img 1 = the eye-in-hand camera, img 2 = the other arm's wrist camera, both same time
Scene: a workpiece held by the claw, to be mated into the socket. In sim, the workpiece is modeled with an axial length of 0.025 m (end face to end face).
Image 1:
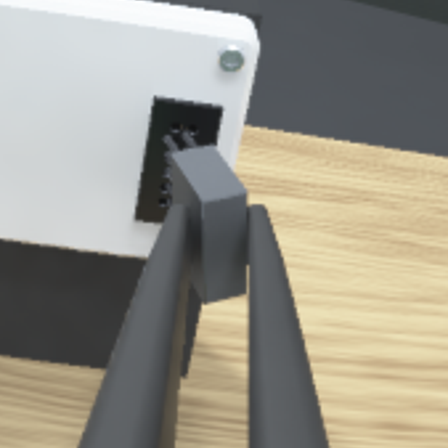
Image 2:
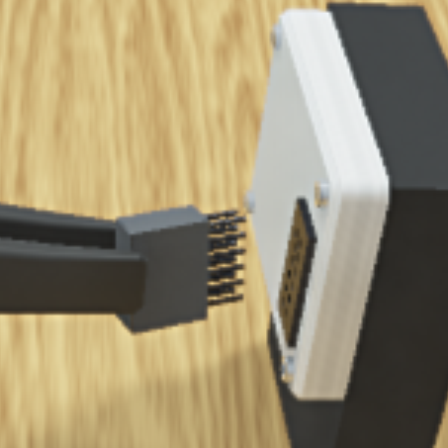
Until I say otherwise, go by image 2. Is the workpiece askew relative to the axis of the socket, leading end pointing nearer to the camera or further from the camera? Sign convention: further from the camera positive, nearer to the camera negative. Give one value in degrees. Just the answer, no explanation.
14
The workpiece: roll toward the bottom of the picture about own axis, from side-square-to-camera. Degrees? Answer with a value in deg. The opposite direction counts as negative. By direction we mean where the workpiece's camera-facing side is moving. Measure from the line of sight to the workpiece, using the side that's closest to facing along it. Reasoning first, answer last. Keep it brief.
Across its leading end, its midline runs from (238, 293) to (241, 215)
Square to the camera, that would run from (248, 297) to (232, 212)
So it's rolled about 29° toward the bottom of the picture
Answer: 29
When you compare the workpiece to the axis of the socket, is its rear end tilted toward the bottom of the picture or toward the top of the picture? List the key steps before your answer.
Leading end at (240, 254)
20 mm back along its center line: (148, 272)
If it were straight, that would be at (141, 252)
The difference has a component of 19.3 px toward the bottom of the picture
At about 5.06 px/mm, that's 19.3 / 5.06 = 3.8 mm
Its rear end leans asin(3.8 / 20) = 11° that way, so its leading end points toward the top of the picture
Answer: down
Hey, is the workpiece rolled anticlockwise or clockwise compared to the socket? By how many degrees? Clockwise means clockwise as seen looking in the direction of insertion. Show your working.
Across its leading end, its midline runs from (238, 293) to (241, 215)
Matched to the socket, that would run from (234, 289) to (245, 219)
So it's rolled about 12° anticlockwise
Answer: anticlockwise, 12°
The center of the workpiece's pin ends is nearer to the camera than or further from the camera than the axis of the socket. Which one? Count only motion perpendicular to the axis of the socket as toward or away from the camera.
nearer
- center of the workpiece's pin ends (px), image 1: (177, 176)
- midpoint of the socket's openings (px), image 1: (177, 167)
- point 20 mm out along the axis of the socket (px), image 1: (179, 217)
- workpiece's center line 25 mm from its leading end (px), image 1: (225, 249)
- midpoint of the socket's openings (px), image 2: (291, 273)
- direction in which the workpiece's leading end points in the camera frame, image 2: [0.91, -0.17, 0.38]
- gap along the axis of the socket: 11.0 mm
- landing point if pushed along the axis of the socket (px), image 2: (293, 256)
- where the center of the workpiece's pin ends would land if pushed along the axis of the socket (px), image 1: (176, 150)
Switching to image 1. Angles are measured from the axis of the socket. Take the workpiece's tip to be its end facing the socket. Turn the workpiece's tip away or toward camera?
away
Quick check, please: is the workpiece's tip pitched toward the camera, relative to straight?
Yes
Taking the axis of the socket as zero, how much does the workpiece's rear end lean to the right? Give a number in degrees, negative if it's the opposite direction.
17
